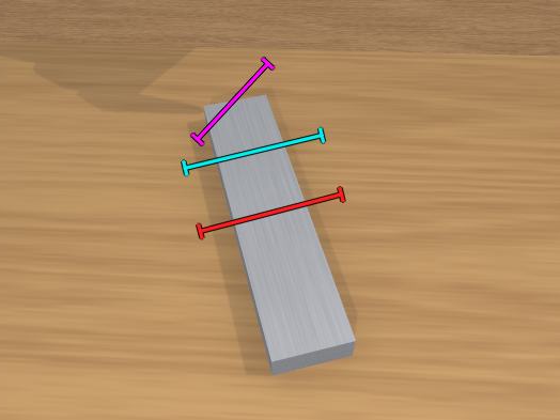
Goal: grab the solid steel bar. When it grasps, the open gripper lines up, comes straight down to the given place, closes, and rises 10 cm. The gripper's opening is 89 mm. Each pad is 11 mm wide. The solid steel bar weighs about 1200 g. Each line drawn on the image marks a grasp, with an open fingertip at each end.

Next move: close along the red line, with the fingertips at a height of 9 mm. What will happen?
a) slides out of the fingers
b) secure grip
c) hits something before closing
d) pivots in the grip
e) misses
b
